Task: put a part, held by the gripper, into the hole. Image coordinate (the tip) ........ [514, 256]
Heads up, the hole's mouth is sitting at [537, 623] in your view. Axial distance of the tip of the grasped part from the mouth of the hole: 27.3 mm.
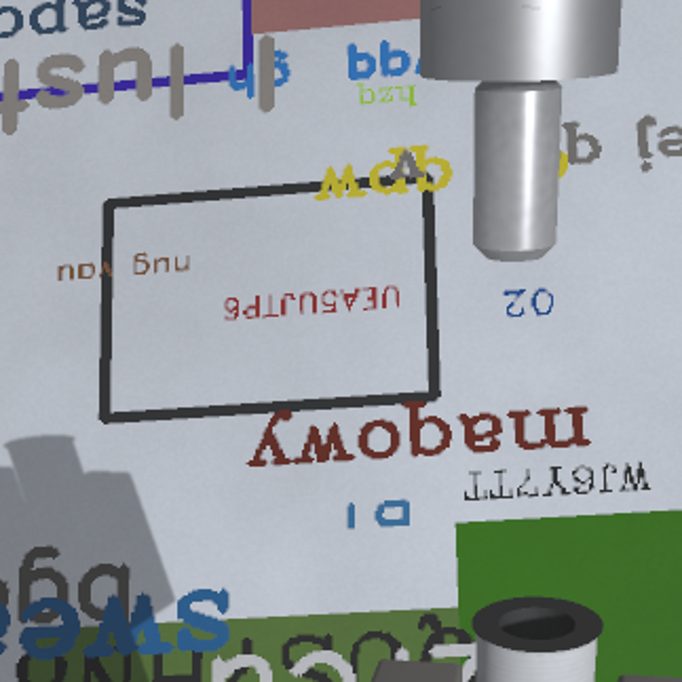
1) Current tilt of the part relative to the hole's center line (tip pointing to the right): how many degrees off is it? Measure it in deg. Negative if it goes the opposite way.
0
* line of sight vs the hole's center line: 65°
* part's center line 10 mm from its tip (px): [518, 90]
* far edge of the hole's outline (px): [537, 608]
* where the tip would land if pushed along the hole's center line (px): [503, 628]
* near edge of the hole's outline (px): [537, 640]
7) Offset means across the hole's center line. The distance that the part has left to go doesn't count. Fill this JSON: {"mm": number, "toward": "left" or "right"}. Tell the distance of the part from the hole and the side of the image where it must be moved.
{"mm": 2.5, "toward": "right"}
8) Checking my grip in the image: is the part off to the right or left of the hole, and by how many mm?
Left, 2.5 mm
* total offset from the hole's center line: 2.7 mm
